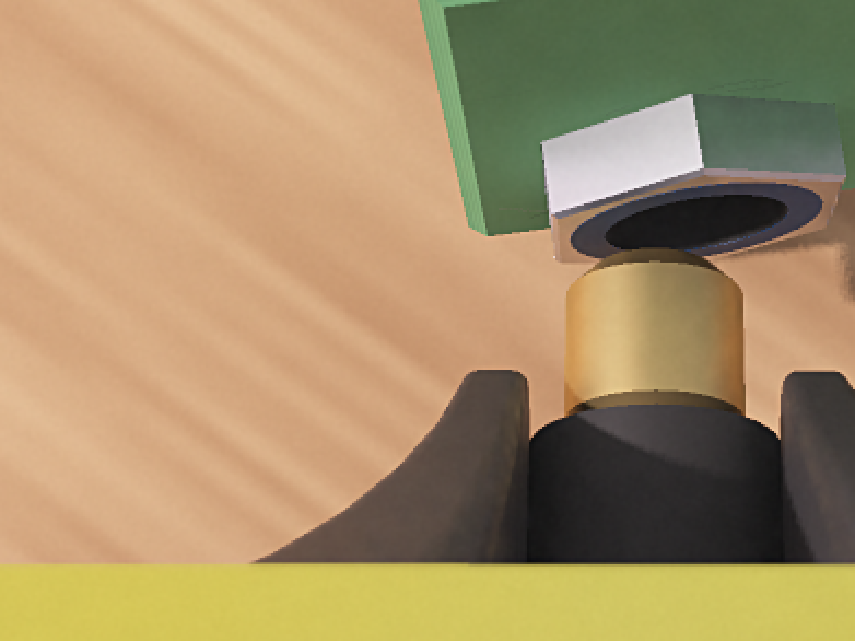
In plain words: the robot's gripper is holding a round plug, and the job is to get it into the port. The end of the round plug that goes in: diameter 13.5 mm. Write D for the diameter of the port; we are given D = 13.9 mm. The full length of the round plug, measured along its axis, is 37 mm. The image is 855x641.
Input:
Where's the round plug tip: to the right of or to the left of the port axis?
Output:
left
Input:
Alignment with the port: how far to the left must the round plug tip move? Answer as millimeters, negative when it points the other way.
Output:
-3.7
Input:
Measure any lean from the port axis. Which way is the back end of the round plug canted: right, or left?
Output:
It's canted left.
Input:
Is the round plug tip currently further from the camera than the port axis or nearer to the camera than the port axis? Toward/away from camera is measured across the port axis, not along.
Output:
further
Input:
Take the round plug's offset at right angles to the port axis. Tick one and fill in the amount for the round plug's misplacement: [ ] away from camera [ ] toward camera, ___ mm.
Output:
Away from camera, 3.1 mm
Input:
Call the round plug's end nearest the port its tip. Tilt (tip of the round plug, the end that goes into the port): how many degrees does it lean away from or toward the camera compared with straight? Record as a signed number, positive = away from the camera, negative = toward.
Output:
9°
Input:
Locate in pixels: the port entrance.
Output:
[696, 224]
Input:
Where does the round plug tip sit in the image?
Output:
[654, 273]
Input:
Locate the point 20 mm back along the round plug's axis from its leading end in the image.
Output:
[655, 525]
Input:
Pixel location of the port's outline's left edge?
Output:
[605, 237]
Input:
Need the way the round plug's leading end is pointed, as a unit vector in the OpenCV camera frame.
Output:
[0.00, -0.93, 0.37]
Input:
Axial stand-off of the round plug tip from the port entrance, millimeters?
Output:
2.5 mm
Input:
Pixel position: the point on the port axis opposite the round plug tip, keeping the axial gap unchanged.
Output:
[701, 255]
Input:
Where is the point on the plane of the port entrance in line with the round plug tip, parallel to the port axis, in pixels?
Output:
[649, 242]
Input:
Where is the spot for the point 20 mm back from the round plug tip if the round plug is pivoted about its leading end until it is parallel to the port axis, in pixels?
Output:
[692, 532]
